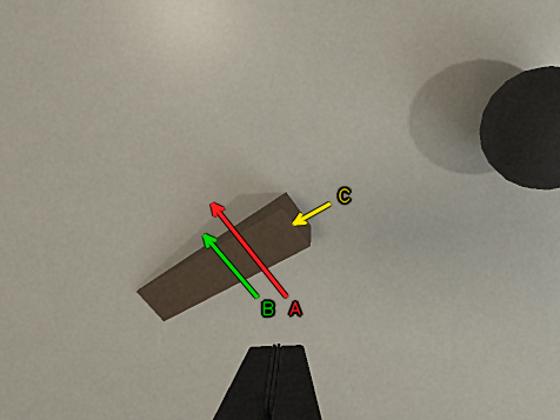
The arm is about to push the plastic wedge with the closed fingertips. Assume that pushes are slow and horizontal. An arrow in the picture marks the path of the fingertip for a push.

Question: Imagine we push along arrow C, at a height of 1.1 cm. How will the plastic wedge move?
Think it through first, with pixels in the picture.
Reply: The push goes from (329, 204) to (294, 223).
In the picture, it goes mostly left.
The center of mass is at (240, 252).
The push's line passes through the center of mass.
Pushing left, through the center of mass, slides it with almost no turn.
Answer: It slides along with almost no turn.
